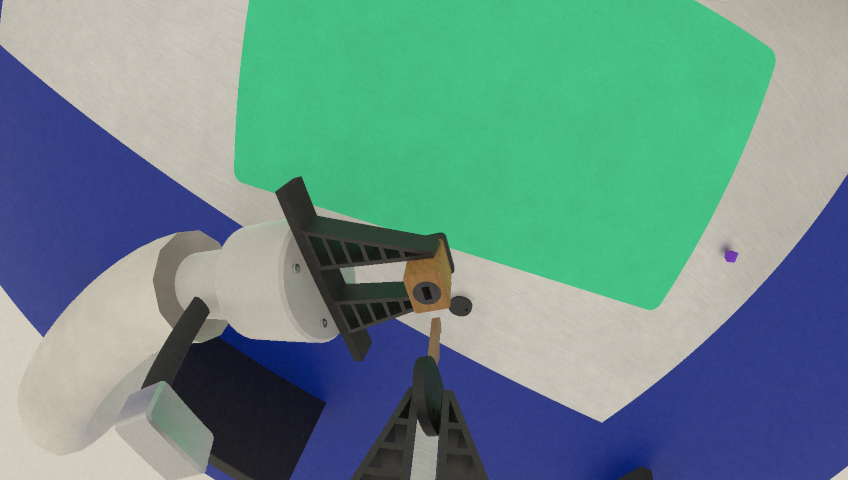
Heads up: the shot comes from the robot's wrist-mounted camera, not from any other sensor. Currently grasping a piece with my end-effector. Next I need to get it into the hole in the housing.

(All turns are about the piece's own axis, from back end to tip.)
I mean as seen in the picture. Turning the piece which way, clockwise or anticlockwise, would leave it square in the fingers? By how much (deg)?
clockwise, 19°
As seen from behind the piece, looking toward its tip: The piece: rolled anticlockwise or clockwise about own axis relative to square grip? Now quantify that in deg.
anticlockwise, 19°
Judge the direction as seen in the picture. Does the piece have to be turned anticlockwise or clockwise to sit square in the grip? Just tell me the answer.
clockwise
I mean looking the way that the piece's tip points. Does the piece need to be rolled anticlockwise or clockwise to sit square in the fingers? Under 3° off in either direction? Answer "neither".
clockwise
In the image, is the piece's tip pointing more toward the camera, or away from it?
away
